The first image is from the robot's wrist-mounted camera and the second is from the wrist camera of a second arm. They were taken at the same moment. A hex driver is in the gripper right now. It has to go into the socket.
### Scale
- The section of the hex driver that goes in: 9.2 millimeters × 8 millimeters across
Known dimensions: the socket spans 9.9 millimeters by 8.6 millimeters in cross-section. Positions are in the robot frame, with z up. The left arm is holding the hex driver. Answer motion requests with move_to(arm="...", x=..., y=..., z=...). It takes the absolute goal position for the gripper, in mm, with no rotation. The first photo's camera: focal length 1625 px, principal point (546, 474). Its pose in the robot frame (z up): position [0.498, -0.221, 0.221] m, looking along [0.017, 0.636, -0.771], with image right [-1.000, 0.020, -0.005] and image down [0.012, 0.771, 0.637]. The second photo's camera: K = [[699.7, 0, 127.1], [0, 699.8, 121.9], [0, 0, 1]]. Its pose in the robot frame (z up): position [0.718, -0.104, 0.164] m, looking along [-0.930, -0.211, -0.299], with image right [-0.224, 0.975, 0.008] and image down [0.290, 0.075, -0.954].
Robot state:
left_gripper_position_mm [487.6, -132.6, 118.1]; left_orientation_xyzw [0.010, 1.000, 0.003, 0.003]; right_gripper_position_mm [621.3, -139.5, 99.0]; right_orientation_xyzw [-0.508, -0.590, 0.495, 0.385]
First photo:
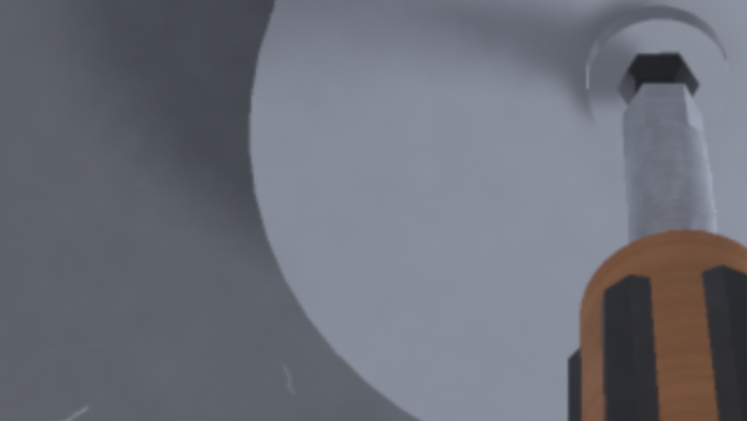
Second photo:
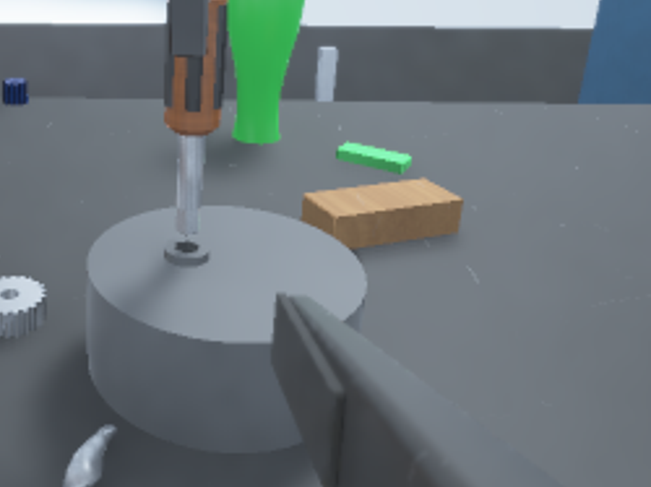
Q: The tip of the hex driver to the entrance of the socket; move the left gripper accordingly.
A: move_to(arm="left", x=487.7, y=-132.6, z=111.4)
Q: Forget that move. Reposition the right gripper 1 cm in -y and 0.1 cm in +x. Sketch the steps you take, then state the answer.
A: Now at [621.3, -139.5, 99.0]
Move by [1.0, -10.0, 0.0]
x: 621.3 + 1.0 = 622.3
y: -139.5 - 10.0 = -149.5
z: 99.0 + 0.0 = 99.0
Final answer: move_to(arm="right", x=622.3, y=-149.5, z=99.0)
